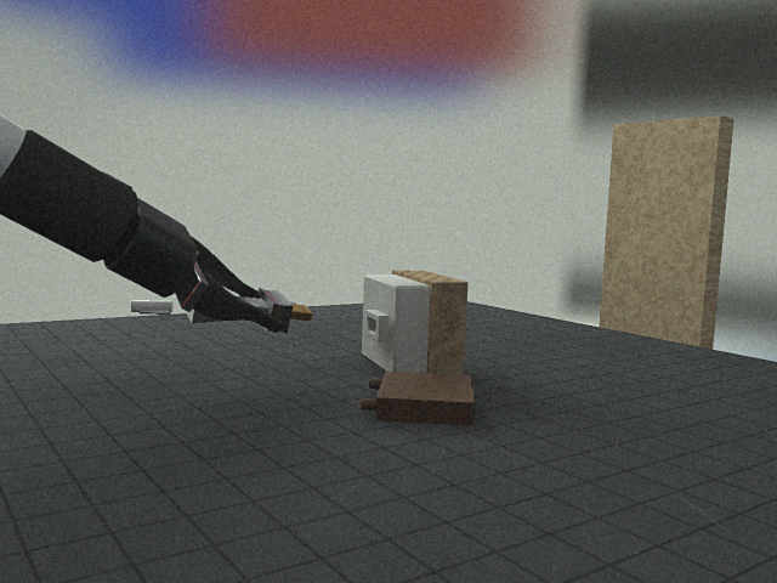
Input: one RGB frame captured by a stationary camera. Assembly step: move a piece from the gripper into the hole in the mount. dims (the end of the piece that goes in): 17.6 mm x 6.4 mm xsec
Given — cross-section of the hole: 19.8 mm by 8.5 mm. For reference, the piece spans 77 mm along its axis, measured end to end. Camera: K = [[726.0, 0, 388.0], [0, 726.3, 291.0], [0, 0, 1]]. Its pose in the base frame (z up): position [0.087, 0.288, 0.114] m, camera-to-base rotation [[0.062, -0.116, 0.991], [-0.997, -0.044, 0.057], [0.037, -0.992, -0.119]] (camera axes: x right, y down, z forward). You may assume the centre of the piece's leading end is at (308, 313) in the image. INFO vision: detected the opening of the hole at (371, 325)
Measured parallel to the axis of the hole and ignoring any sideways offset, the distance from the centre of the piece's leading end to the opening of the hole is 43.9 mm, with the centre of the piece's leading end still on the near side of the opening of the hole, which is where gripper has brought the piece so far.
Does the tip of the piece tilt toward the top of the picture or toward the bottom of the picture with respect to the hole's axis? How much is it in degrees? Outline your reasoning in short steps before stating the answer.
Tip at (308, 313)
30 mm back along its center line: (264, 309)
If it were straight, that would be at (262, 314)
The difference has a component of 5.1 px toward the top of the picture
At about 1.56 px/mm, that's 5.1 / 1.56 = 3.3 mm
Its rear end leans asin(3.3 / 30) = 6° that way, so its tip points toward the bottom of the picture
=> Down, 6 degrees

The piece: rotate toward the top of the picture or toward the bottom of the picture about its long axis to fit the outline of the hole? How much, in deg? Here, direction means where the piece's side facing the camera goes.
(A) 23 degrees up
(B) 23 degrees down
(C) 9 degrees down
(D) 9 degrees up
D

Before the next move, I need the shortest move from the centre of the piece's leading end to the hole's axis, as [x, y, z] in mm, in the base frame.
[0.0, 0.0, -8.7]

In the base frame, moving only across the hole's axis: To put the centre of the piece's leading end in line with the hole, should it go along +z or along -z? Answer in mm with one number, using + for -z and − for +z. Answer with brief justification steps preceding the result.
Move toward the bottom of the picture ≈ 8.6 mm, along [-0.15, -0.06, -0.99]
Move to the far side ≈ 1.4 mm, along [0.91, 0.38, -0.17]
z: 8.6 × -0.99 + 1.4 × -0.17 = -8.8 mm
=> 8.8

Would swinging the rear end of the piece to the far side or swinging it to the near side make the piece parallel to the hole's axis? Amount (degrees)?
Far side, 9 degrees

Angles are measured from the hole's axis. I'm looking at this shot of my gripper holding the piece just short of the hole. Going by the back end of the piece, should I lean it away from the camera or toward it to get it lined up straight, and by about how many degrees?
Away from the camera, 9°

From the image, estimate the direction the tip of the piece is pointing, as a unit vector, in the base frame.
[0.50, -0.86, -0.13]

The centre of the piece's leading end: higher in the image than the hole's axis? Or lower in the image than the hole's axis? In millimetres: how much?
Higher, 8.6 mm

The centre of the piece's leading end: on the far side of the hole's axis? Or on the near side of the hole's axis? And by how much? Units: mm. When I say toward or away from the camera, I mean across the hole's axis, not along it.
Unclear from this view: somewhere between 9.0 mm to the near side and 2.0 mm to the far side. I'd look again from closer, or from another side.

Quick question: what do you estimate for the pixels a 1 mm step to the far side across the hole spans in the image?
0.5

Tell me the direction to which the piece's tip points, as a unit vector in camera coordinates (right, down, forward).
[0.88, 0.11, 0.46]

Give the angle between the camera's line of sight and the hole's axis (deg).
72 degrees

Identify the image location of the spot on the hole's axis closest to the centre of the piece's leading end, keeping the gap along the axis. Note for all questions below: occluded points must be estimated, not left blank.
(307, 326)

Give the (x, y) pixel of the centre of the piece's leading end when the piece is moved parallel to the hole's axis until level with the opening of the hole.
(371, 312)
